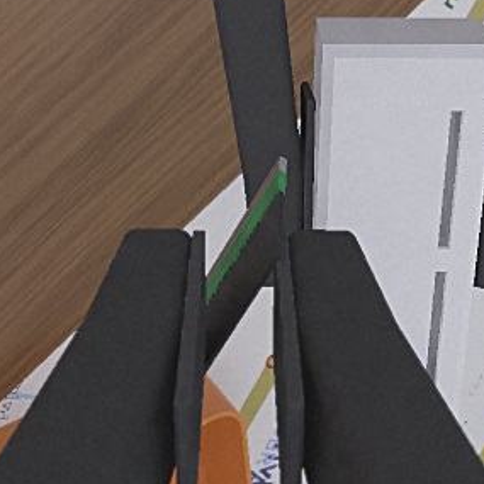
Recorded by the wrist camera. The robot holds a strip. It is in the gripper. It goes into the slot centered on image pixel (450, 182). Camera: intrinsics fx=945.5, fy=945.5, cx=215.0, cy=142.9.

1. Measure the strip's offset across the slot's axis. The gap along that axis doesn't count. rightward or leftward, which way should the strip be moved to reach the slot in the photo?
rightward

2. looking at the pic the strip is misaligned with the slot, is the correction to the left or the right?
to the right

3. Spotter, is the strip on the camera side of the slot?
Yes

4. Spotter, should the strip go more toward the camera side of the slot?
No

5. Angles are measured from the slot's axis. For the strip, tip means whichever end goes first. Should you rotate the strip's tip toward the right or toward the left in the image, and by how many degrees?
Toward the left, 3°

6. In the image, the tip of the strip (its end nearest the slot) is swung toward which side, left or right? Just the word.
right

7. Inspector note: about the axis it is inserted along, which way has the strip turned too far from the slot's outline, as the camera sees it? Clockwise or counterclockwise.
clockwise

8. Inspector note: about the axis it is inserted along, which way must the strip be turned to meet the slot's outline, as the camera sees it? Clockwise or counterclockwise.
counterclockwise

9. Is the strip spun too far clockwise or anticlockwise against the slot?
clockwise

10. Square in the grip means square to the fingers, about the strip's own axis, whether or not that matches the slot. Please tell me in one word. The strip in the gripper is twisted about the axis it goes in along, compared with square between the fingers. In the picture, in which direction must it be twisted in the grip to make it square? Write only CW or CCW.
CCW

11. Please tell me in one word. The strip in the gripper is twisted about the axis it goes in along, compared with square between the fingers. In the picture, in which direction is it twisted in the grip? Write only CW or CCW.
CW

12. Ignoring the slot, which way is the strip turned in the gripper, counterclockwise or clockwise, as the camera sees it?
It's turned clockwise in the gripper.
